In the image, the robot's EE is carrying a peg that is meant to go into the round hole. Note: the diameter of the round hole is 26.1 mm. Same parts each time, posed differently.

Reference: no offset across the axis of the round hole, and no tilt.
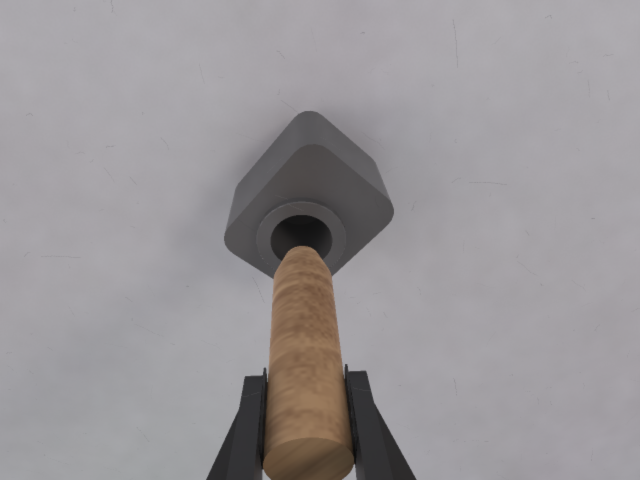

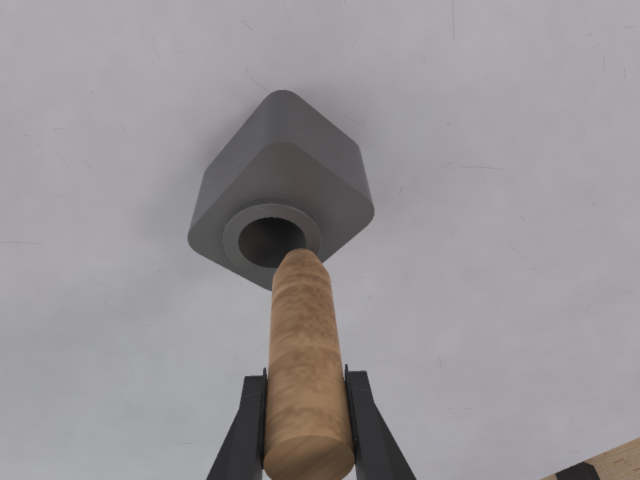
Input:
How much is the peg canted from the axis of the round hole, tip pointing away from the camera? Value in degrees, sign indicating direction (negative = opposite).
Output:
10
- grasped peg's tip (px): (300,263)
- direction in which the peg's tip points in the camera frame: [-0.06, -0.52, 0.85]

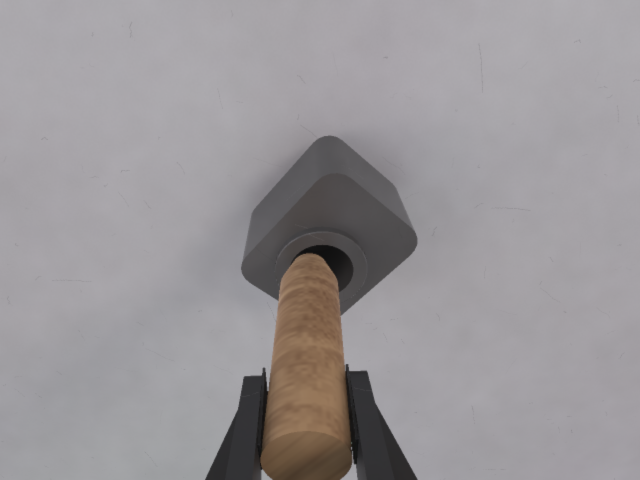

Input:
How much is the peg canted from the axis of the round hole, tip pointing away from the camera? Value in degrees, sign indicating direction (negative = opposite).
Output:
2
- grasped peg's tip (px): (309,268)
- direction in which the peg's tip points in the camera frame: [-0.01, -0.49, 0.87]
